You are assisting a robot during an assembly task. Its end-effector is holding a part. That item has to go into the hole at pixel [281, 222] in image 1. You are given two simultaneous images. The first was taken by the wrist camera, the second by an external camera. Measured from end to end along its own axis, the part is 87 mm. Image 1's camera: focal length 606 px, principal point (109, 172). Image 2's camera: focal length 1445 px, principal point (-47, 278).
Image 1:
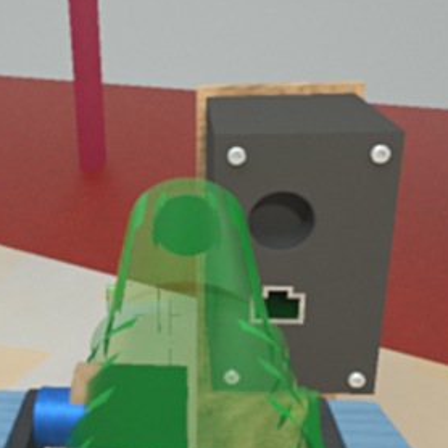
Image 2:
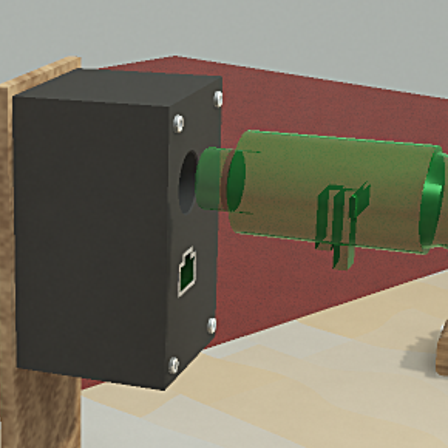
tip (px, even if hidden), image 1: (186, 212)
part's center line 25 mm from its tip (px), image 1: (186, 261)
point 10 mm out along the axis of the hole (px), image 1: (288, 239)
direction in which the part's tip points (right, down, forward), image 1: [0.12, -0.34, 0.93]
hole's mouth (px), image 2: (189, 182)
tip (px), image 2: (204, 178)
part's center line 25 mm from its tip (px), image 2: (304, 187)
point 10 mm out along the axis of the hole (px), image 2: (225, 185)
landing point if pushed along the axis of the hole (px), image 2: (158, 174)
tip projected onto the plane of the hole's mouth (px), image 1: (185, 194)

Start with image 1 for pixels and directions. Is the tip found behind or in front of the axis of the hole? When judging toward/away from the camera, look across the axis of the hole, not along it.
in front

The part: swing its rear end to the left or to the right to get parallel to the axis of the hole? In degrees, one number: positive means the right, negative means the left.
1

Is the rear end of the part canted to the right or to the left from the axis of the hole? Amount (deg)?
left, 1 deg

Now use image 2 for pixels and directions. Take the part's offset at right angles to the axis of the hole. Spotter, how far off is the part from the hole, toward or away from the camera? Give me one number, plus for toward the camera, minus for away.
+25.9 mm
